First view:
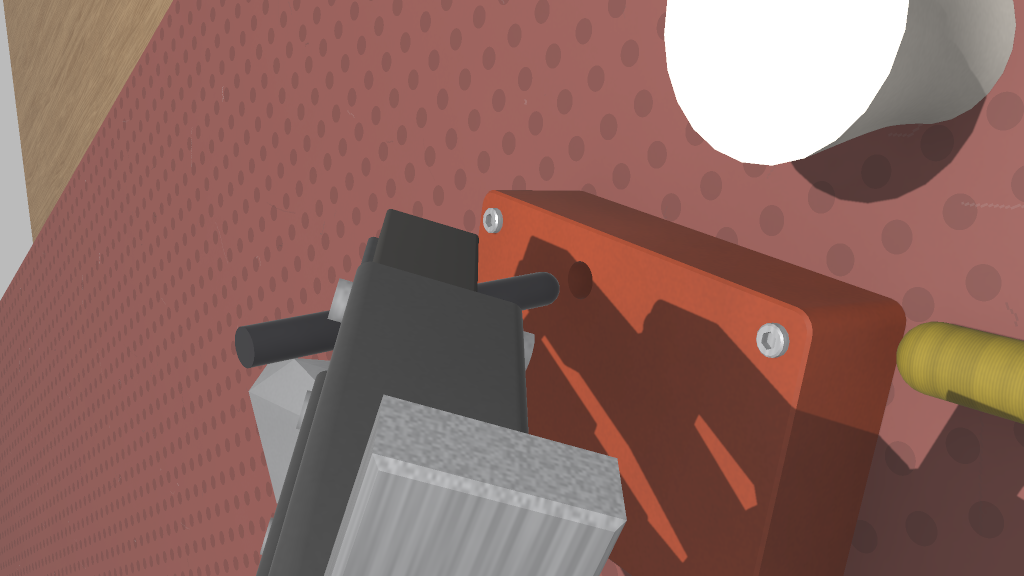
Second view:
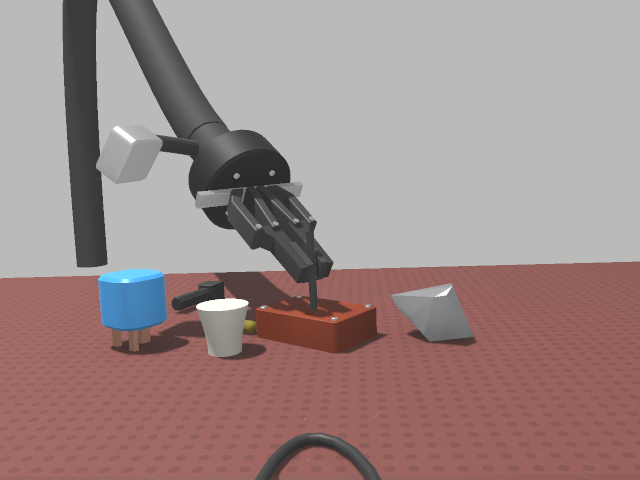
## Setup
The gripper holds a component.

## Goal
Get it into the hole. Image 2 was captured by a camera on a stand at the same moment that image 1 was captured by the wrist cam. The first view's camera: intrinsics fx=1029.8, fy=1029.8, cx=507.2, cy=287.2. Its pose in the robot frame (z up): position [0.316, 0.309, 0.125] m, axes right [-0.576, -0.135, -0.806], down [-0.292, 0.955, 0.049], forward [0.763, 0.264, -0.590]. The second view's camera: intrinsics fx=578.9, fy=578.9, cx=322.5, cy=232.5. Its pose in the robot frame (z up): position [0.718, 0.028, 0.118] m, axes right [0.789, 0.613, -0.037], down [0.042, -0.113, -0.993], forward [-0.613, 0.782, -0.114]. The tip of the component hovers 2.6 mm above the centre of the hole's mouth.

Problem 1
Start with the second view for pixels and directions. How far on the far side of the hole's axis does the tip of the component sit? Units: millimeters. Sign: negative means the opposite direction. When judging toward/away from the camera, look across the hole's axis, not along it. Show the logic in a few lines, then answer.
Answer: The second view: tip at (314, 310), hole at (308, 313)
The first view: tip at (554, 286), hole at (580, 280)
Let g be the gap along the axis, d the offset away from the second view's camera, and s the offset to the right in the second view
s ≈ 4.0 mm
In the second view it looks 2.3 mm out along the axis: 0.97 g + 0.25 d = 2.3
In the first view it looks 0.8 mm across the axis (down is positive): 0.94 d + 0.35 s = 0.8
Solving: g = 2.5 mm, d = -0.6 mm
So: -0.6
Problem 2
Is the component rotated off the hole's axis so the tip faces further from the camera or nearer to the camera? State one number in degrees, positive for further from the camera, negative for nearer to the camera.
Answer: -6
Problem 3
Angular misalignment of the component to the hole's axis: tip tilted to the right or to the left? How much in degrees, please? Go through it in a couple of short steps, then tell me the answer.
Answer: Tip at (314, 310)
50 mm back along its center line: (310, 243)
If it were straight, that would be at (311, 244)
The difference has a component of 1.0 px to the left
At about 1.35 px/mm, that's 1.0 / 1.35 = 0.7 mm
Its tail end leans asin(0.7 / 50) = 1° that way, so its tip points to the right
So: Right, 1 degree
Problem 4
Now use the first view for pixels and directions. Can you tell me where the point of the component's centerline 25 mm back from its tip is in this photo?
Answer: (440, 308)
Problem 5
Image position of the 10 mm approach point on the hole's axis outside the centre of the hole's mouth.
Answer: (534, 282)
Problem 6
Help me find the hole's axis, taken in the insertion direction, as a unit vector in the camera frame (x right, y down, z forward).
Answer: [0.81, -0.05, 0.59]
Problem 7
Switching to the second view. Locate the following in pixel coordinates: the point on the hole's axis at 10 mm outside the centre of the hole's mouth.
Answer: (308, 300)
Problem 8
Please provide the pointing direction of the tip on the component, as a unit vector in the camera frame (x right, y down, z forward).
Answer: [0.06, 1.00, 0.00]
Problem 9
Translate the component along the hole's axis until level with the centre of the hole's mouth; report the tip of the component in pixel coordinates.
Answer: (314, 313)
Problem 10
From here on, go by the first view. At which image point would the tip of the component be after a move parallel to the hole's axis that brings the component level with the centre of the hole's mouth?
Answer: (566, 285)
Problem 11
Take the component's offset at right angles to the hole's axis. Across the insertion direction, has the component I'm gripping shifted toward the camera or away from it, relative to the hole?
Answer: It has shifted away from the camera.
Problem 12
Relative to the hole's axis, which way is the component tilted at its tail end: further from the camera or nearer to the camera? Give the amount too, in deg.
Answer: Nearer, 3 degrees
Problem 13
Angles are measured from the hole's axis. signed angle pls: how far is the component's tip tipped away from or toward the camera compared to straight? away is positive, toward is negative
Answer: +3°
